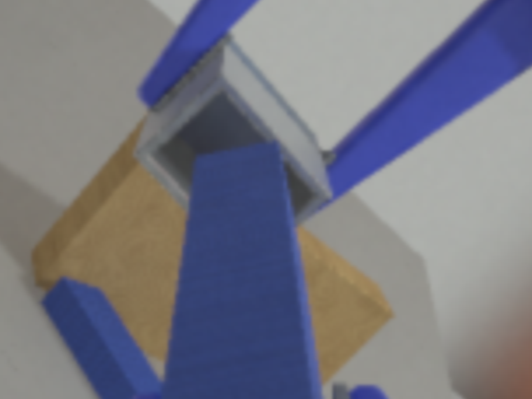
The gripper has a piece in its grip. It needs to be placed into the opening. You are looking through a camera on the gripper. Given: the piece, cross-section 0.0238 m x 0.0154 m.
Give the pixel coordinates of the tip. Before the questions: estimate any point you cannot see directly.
(250, 209)
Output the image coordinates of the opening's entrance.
(233, 176)
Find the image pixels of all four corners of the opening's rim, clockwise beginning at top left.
(150, 156), (221, 90), (315, 196), (245, 257)
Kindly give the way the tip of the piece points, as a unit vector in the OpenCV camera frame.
[-0.04, -0.45, 0.89]
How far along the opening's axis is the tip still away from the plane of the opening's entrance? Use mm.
Unclear when looking along the axis: probably 0 to 24 mm. A side view would settle it.
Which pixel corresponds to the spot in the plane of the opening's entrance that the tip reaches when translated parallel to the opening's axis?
(249, 194)
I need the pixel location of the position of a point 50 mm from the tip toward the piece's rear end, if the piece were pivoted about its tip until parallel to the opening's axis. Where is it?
(252, 300)
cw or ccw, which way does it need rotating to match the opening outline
ccw
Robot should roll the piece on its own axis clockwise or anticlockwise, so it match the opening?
anticlockwise
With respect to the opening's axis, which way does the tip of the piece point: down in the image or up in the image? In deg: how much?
0°
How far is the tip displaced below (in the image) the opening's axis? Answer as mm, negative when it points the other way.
4
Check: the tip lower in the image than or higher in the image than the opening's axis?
lower
